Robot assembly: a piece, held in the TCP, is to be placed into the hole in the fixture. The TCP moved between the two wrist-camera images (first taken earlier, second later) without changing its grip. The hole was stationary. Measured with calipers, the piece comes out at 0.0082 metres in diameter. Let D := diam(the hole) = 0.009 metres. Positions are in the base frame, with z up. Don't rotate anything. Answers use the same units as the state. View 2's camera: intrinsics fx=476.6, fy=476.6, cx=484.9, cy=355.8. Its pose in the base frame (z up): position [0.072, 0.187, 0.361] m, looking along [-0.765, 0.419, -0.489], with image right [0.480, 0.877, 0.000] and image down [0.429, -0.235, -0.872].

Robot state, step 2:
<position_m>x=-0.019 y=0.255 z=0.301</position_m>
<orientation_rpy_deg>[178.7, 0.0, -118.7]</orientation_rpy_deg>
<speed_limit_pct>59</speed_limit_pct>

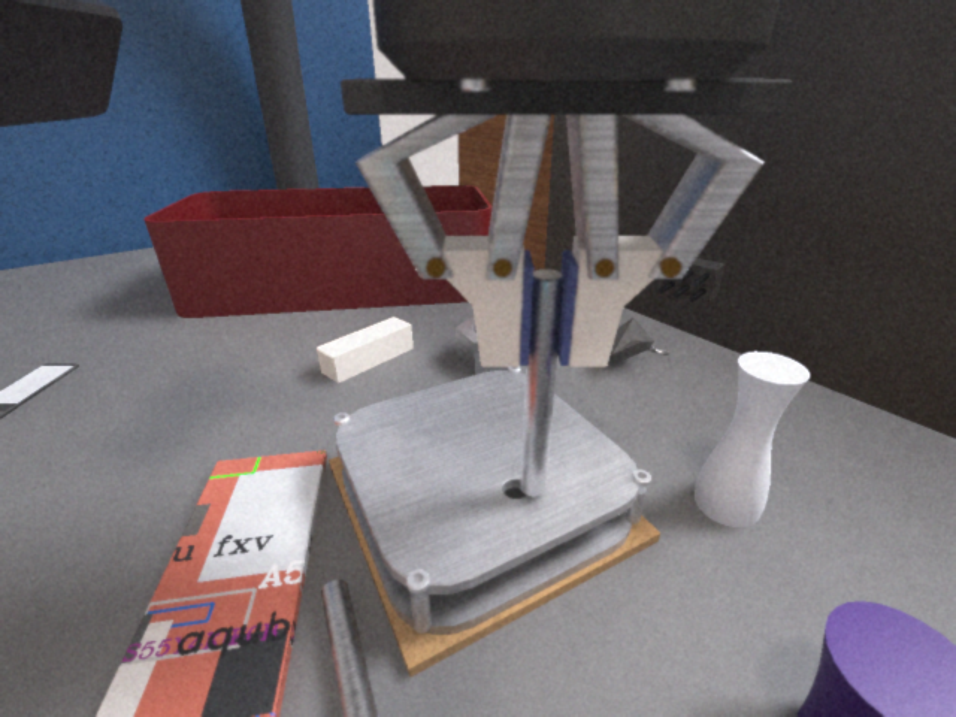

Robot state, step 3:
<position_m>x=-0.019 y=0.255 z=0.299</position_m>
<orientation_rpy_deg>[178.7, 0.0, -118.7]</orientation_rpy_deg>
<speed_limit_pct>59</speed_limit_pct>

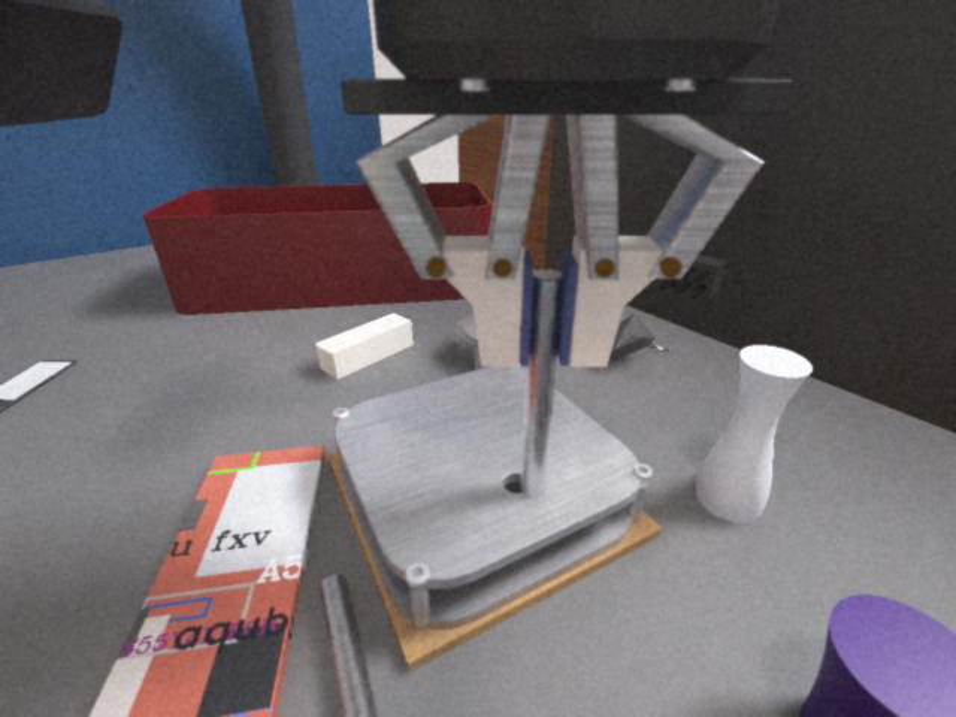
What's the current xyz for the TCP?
x=-0.019 y=0.255 z=0.299

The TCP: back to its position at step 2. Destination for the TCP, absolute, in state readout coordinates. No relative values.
x=-0.019 y=0.255 z=0.301
